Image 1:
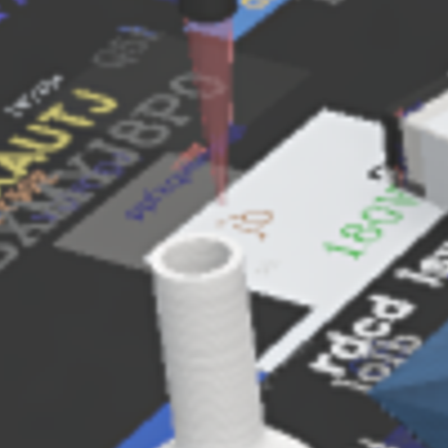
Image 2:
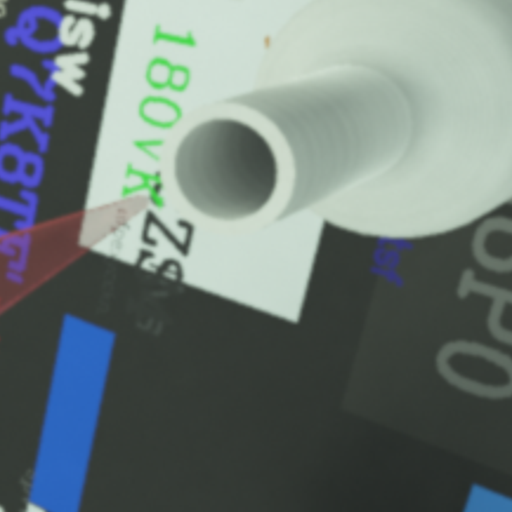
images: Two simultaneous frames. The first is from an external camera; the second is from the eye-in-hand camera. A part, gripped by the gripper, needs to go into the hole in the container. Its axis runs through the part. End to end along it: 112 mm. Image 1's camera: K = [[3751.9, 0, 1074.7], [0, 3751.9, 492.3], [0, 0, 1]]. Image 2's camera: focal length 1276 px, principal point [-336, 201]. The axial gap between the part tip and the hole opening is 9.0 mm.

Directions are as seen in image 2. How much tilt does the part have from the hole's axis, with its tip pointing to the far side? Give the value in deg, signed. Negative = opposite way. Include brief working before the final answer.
If it were straight, the part would be seen about 30° from end-on
It's seen about 33° from end-on
Its tail end leans 33 - 30 = 3° to the far side, so its tip points to the near side
Answer: -3
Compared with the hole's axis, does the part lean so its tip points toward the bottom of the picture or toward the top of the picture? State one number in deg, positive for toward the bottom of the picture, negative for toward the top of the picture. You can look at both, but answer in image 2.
-3
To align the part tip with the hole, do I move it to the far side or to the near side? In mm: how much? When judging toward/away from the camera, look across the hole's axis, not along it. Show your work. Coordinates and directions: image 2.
Image 2: tip at [142, 201], hole at [224, 169]
Image 1: tip at [221, 203], hole at [196, 256]
Let g be the gap along the axis, d the offset away from image 2's camera, and s the offset downward in image 2
s ≈ 0.1 mm
In image 2 it looks 8.3 mm out along the axis: 0.44 g + 0.9 d = 8.3
In image 1 it looks 7.7 mm out along the axis: 0.85 g - 0.01 d + 0.52 s = 7.7
Solving: g = 9.1 mm, d = 4.8 mm
Answer: 4.8 mm to the near side
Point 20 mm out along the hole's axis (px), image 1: [182, 146]
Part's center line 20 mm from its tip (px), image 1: [213, 88]
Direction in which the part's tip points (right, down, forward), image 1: [-0.06, 0.85, 0.53]
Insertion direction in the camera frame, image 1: [-0.03, 0.81, 0.58]
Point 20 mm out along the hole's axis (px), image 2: [128, 205]
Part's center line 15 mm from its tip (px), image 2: [62, 240]
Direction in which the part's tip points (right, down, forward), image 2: [0.74, -0.25, 0.62]
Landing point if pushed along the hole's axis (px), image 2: [184, 185]
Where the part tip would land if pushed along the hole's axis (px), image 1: [227, 253]
